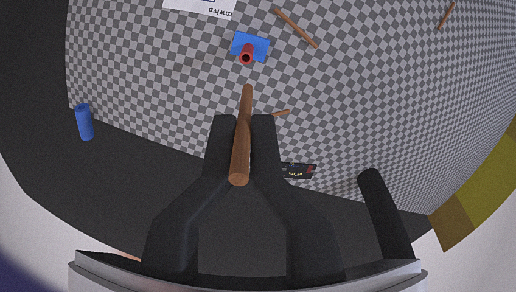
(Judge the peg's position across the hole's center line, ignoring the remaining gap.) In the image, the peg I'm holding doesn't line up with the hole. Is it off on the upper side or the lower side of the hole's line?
lower
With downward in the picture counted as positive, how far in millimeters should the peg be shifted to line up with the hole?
-2.6 mm
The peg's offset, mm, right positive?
4.3 mm
